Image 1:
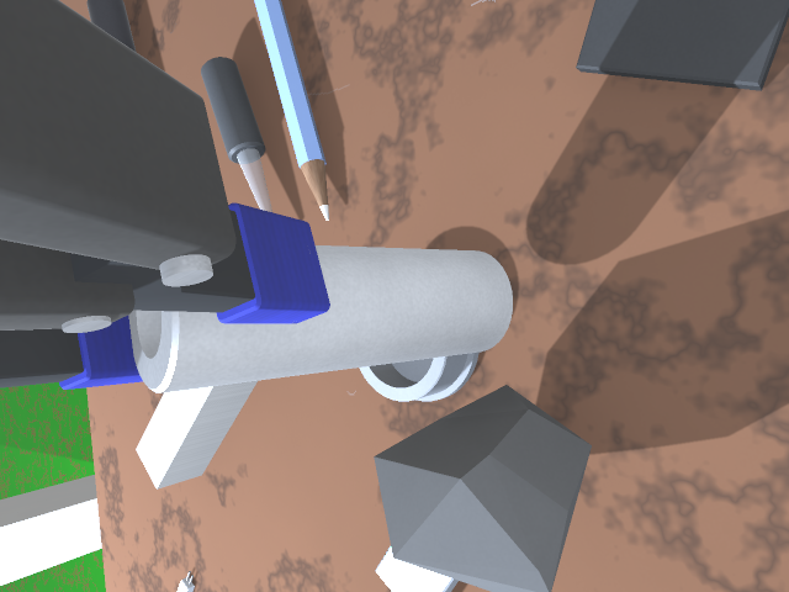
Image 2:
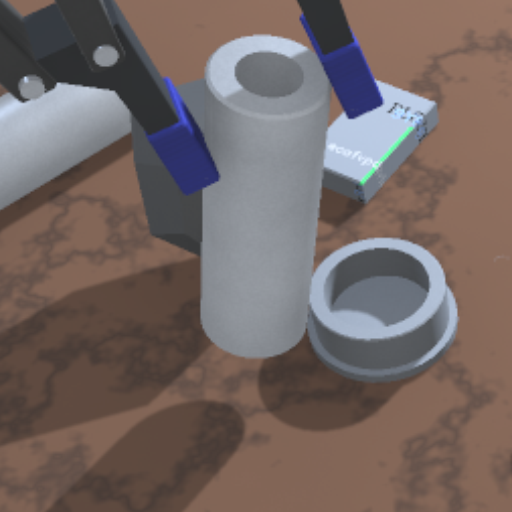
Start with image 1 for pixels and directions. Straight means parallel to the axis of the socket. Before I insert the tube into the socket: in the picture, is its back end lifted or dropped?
Lifted

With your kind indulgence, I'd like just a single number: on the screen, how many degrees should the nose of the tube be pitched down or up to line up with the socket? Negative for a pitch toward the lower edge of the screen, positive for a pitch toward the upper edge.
+2°

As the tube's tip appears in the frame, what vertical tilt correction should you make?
Tip tilted up

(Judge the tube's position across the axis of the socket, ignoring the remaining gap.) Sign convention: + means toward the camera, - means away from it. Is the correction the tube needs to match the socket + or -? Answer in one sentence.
The correction is -.

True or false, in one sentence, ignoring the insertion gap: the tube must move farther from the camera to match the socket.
True, it must move farther from the camera.

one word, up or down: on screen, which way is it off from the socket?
up

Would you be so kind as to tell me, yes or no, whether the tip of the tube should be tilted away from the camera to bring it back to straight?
Yes
